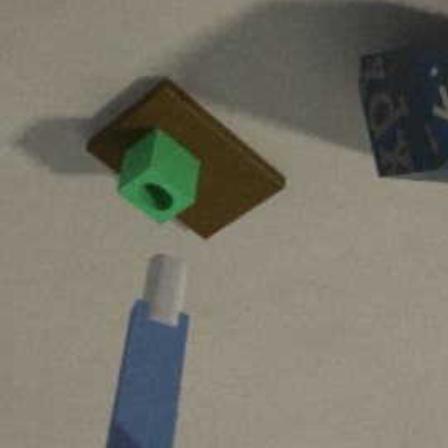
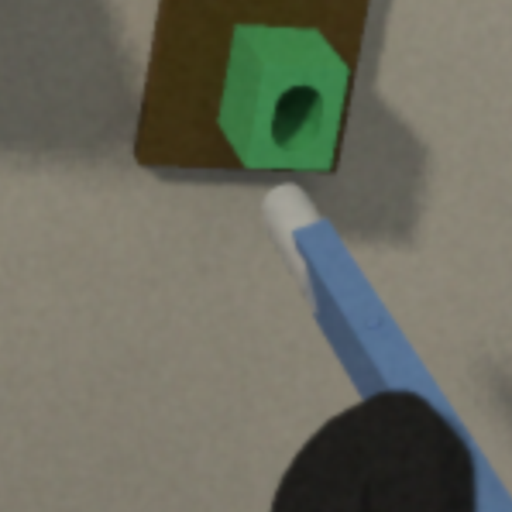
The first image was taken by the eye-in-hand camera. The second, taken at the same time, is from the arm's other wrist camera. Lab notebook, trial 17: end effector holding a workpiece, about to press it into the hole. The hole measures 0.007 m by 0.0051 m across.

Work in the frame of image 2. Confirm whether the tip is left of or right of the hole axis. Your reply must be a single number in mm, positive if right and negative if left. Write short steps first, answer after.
Tip at [286, 214], hole at [297, 118]
Gap along the axis ≈ 21.0 mm
Pushed straight in, it lands at [227, 119]
Its miss has a component of 70.8 px left
Scale that way ≈ 10.01 px/mm
Offset = 70.8 / 10.01 = 7.1 mm
Answer: -7.1
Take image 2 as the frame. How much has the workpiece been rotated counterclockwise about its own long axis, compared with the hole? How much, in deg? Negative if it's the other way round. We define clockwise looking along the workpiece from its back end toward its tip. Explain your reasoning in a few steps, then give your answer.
Across its tip, its midline runs from [264, 222] to [309, 206]
Matched to the hole, that would run from [263, 213] to [309, 215]
So it's rolled about 23° counterclockwise
Answer: 23
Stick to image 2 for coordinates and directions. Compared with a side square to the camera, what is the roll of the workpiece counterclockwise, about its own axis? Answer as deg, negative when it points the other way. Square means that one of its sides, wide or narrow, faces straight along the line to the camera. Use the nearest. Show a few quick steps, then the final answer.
Across its tip, its midline runs from [264, 222] to [309, 206]
Square to the camera, that would run from [266, 227] to [307, 200]
So it's rolled about 16° clockwise
Answer: -16
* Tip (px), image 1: [167, 264]
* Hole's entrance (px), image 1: [155, 197]
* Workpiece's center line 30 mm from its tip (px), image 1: [142, 426]
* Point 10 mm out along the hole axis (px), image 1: [148, 237]
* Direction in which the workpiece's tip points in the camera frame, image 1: [0.04, -0.69, 0.73]
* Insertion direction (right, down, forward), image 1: [0.04, -0.69, 0.73]
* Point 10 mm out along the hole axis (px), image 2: [327, 160]
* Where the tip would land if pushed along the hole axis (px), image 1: [181, 175]
